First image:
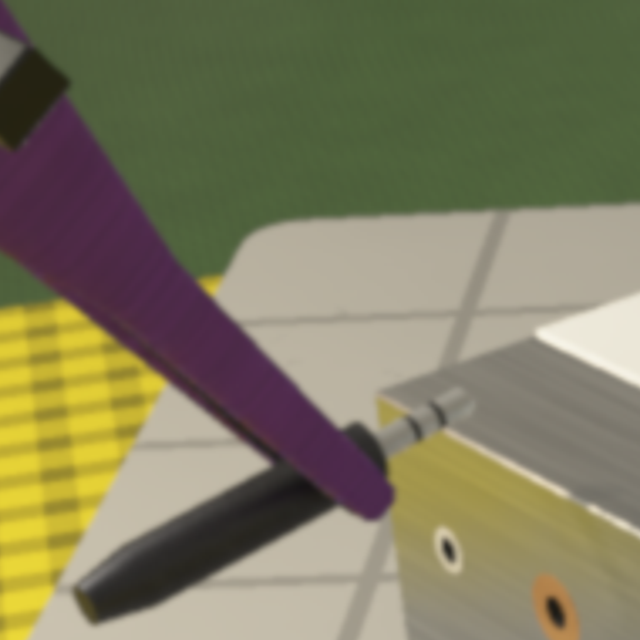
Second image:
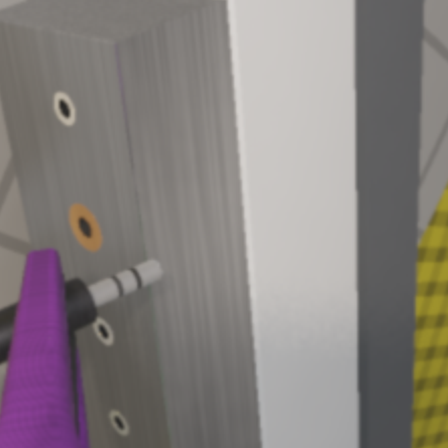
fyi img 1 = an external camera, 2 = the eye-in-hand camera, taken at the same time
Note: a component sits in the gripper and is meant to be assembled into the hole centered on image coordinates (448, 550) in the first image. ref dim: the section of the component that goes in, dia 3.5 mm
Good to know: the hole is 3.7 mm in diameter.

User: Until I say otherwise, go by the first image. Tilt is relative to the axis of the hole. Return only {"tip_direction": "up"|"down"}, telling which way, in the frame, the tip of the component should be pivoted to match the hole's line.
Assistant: {"tip_direction": "down"}
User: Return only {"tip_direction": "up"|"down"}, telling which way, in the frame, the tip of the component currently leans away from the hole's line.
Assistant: {"tip_direction": "up"}
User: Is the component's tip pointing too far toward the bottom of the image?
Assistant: No
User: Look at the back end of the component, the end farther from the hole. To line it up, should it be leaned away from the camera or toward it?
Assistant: Toward it
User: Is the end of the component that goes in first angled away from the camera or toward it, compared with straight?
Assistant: toward
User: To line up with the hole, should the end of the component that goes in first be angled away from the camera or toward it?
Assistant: away
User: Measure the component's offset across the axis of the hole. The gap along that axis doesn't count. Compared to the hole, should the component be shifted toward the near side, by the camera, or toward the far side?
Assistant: Toward the far side, 31.2 mm.
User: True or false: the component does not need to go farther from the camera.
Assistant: False
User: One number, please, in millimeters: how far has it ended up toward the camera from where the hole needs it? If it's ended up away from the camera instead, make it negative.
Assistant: +31.2 mm
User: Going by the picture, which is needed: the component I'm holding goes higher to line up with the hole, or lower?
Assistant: lower
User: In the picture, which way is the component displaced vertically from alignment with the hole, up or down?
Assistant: Up
